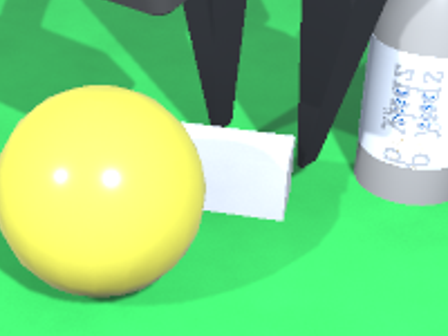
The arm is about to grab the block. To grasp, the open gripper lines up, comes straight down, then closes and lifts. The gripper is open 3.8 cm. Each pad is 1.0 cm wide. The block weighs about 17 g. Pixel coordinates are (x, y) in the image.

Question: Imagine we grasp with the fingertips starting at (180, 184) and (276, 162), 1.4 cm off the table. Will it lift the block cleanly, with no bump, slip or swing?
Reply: No
